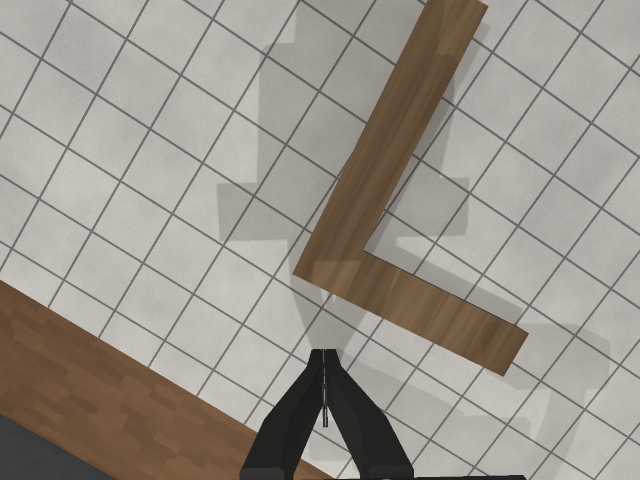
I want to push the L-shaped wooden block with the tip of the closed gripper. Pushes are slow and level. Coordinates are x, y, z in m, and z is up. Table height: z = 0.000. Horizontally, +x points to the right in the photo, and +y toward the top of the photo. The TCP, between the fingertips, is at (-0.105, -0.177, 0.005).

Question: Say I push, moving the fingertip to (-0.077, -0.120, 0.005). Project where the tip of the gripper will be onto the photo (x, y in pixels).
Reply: (375, 267)

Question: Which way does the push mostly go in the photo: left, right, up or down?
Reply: up

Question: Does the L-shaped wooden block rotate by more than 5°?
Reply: No
